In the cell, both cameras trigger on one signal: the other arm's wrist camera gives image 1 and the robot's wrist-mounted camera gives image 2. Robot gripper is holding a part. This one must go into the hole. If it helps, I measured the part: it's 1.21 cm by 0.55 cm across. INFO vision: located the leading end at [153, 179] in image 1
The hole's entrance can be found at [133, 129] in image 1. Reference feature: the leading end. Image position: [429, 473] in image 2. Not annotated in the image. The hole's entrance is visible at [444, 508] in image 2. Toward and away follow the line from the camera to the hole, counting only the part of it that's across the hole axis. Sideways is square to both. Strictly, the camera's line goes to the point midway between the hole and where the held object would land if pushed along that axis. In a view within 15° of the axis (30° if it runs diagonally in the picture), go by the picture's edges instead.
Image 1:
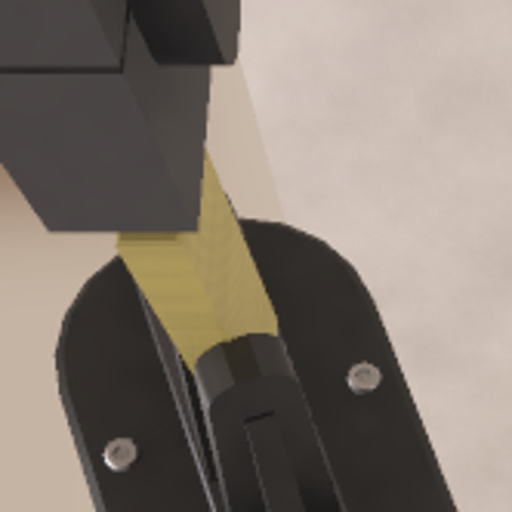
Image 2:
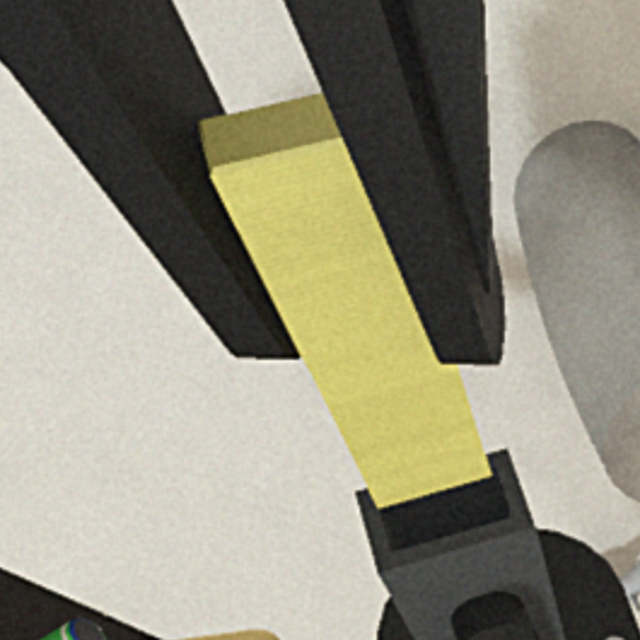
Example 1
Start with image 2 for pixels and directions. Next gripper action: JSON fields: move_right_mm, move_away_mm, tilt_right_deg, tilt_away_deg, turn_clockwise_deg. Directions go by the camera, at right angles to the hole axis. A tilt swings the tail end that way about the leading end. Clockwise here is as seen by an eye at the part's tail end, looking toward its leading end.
{"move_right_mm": 0.0, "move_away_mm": 0.4, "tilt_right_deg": 0, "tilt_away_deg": 0, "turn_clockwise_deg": 0}
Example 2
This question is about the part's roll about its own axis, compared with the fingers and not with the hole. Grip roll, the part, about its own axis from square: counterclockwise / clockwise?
Counterclockwise
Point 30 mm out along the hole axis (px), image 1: [220, 305]
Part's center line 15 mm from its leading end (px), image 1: [197, 266]
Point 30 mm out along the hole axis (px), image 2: [361, 302]
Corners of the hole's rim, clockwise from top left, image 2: [376, 500], [495, 466], [512, 516], [391, 552]
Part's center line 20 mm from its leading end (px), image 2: [373, 332]
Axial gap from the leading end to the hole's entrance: 7 mm
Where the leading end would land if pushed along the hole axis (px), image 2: [445, 511]
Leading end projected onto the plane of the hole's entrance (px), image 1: [129, 129]
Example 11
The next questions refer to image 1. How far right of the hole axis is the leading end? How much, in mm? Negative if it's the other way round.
0
